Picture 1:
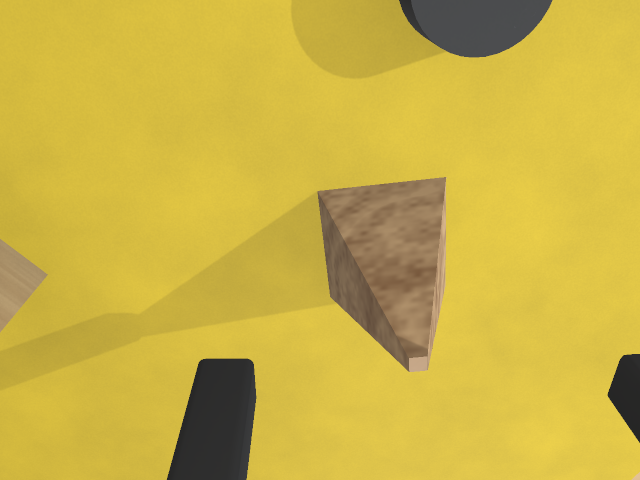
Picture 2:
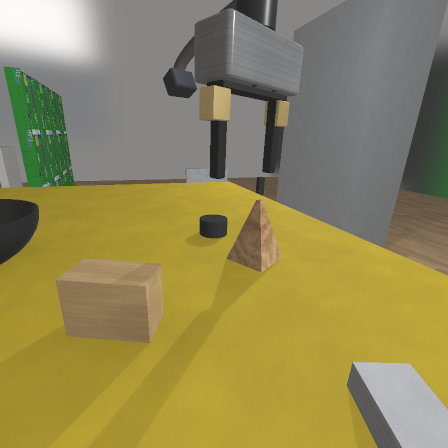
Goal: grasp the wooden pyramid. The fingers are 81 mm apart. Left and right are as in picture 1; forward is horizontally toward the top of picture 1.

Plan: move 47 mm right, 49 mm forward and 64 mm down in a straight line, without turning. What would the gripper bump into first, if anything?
Nothing
